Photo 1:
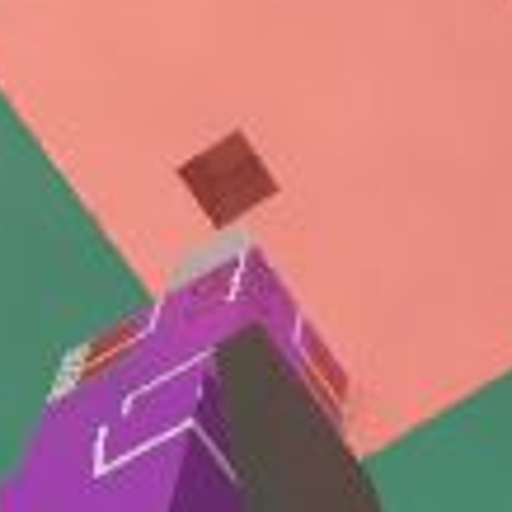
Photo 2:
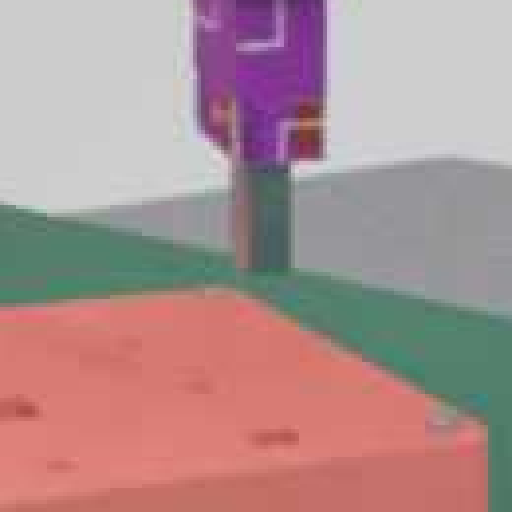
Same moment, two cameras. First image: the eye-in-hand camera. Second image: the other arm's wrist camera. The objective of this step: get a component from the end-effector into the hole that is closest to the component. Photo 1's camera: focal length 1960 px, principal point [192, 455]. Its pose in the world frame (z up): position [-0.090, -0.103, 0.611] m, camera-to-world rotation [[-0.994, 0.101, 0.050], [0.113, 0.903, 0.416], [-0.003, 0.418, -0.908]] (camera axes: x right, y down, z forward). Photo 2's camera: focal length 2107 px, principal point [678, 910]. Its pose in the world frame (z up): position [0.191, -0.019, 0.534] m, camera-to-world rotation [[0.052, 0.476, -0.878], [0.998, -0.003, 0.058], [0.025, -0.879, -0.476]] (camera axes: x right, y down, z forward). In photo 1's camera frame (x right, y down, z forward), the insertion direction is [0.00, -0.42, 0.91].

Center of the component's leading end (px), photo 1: [232, 269]
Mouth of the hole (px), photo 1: [228, 180]
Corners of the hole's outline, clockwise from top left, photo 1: [174, 170], [238, 127], [281, 189], [217, 231]
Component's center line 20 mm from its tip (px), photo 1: [197, 398]
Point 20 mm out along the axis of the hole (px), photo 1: [231, 259]
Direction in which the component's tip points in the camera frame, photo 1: [0.13, -0.49, 0.86]
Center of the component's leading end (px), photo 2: [261, 267]
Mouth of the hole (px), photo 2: [273, 438]
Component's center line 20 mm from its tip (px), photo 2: [259, 105]
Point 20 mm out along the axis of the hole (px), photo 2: [262, 284]
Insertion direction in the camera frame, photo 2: [-0.02, 0.88, 0.48]
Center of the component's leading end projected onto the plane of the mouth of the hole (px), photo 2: [273, 438]
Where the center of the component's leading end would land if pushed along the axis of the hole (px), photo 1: [228, 180]

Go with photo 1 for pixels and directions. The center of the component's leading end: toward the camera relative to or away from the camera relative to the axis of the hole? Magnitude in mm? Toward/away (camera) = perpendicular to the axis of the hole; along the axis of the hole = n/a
0.0 mm

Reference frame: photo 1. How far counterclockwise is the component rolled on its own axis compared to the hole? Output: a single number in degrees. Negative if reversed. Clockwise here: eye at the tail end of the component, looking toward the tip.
0

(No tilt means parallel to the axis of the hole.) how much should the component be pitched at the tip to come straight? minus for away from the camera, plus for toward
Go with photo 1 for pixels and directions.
-5°

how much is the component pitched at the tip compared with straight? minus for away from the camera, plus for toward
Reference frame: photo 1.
+5°

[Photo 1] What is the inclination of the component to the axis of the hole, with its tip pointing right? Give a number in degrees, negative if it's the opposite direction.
7

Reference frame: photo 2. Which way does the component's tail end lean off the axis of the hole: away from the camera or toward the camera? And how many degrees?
8° toward

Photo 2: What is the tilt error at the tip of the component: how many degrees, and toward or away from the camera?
8° away from the camera
